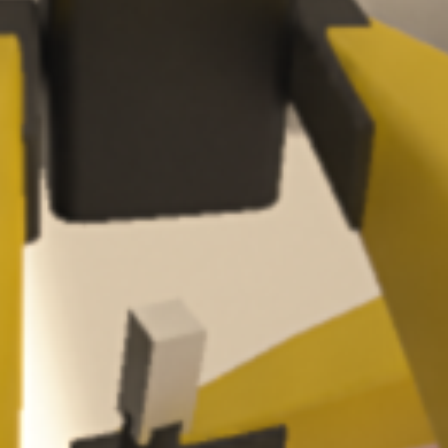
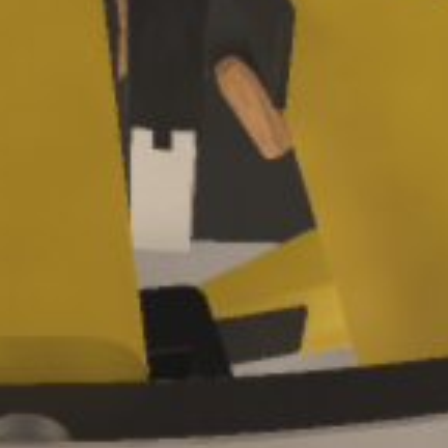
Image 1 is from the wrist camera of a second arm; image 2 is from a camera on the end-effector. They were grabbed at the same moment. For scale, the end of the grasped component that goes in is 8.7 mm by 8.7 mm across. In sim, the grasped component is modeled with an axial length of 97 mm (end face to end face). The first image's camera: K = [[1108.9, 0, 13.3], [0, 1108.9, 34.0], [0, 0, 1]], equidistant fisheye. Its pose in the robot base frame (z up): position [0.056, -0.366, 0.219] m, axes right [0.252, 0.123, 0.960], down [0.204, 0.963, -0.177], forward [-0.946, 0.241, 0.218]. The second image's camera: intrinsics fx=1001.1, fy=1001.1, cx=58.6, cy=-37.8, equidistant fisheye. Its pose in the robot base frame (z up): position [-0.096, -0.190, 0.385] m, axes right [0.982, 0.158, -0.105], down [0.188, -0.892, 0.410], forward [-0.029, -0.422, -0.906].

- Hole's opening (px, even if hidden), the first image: (203, 172)
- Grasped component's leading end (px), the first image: (167, 319)
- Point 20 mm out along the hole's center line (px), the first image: (195, 291)
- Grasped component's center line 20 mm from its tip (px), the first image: (152, 419)
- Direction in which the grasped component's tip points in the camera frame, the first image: [0.04, -0.92, -0.39]
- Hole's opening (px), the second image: (166, 369)
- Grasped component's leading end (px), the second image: (161, 236)
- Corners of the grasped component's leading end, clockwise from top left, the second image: (137, 220), (190, 223), (187, 252), (131, 249)
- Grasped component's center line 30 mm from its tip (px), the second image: (166, 54)
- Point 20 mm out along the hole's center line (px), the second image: (171, 277)
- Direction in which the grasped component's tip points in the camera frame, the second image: [0.02, 0.95, 0.30]
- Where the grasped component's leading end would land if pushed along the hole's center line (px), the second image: (156, 355)
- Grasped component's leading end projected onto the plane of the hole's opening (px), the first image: (175, 170)
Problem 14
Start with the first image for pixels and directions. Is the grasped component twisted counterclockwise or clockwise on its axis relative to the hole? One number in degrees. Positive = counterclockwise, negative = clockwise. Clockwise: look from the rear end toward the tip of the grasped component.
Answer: -16
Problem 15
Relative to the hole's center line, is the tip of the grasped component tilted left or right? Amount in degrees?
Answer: Right, 4 degrees
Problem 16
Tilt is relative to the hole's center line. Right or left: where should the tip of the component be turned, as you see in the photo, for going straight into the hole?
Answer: left
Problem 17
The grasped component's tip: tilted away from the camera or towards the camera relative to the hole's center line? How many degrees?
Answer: Away, 1 degree
